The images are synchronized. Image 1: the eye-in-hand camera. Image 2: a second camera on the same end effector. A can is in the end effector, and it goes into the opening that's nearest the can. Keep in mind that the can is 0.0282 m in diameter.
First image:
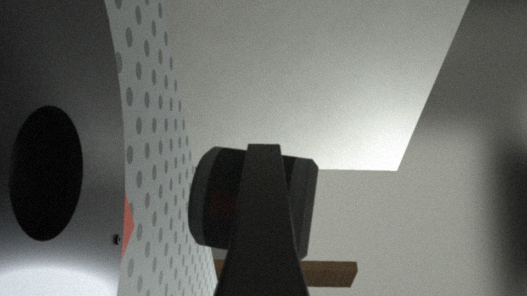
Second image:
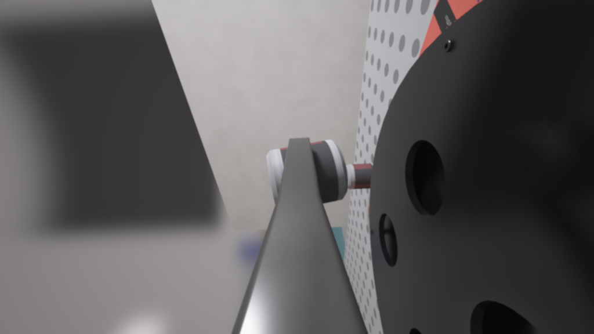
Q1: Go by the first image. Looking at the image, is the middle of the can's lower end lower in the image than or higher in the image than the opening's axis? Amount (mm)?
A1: 5.3 mm lower
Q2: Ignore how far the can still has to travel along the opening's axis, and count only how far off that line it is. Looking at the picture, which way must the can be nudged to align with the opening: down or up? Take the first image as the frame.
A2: Up
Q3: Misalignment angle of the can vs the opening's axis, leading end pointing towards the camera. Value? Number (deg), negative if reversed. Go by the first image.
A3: -8
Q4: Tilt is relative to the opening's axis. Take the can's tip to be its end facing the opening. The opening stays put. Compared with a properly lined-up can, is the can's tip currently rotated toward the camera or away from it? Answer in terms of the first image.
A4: The tip is rotated 8° away from the camera.
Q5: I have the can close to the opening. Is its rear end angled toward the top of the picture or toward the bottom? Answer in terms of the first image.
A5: Bottom
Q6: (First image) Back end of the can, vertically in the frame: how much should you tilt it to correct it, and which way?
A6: 7°, up
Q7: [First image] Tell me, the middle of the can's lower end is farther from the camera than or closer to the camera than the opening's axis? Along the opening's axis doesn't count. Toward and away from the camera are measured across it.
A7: Farther
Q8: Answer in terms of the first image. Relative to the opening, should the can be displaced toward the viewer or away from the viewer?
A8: Toward the viewer
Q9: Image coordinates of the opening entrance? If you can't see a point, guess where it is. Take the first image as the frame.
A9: (52, 172)
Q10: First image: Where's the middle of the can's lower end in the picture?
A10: (202, 194)
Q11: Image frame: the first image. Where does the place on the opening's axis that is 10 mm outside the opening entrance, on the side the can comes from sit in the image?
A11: (89, 173)
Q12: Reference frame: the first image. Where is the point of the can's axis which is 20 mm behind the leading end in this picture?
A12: (271, 204)
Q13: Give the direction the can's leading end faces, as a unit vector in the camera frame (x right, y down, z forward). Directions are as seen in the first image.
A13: [-0.98, -0.13, 0.15]
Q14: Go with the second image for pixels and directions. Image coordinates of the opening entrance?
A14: (421, 178)
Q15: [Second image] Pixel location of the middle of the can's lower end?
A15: (338, 168)
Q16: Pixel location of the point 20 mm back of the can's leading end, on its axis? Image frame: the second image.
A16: (296, 177)
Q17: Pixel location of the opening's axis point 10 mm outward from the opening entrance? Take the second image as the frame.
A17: (400, 178)
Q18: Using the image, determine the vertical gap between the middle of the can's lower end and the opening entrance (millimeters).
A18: 40.1
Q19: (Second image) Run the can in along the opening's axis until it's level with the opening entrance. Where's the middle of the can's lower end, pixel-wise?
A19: (427, 164)
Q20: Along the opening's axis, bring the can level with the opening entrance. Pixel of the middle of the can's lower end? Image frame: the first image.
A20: (62, 191)
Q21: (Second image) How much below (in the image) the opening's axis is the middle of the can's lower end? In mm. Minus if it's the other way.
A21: -6.1
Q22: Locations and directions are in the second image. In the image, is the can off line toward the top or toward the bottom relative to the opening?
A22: Toward the top
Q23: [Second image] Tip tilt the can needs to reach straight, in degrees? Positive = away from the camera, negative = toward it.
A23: -7°
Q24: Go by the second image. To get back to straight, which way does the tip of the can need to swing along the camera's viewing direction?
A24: Toward the camera
